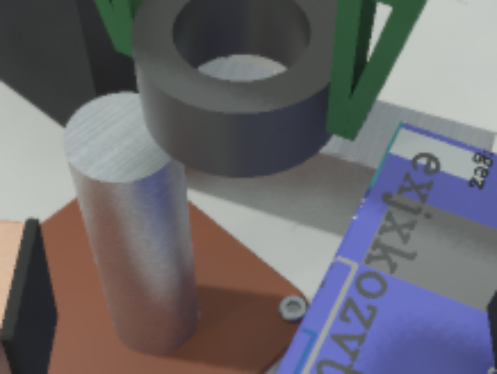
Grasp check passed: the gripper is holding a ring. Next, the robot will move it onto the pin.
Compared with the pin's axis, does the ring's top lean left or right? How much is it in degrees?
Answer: 0.0°
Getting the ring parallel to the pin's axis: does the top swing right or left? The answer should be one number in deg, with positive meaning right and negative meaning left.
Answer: 0.0
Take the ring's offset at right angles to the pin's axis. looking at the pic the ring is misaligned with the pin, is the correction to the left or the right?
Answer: to the left
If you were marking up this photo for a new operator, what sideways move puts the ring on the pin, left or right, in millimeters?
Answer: Left, 19.5 mm
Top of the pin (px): (122, 135)
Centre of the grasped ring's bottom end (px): (242, 99)
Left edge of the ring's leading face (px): (141, 108)
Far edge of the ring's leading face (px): (231, 30)
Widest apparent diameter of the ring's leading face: 201 px
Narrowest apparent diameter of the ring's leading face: 148 px
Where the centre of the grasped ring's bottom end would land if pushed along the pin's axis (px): (242, 132)
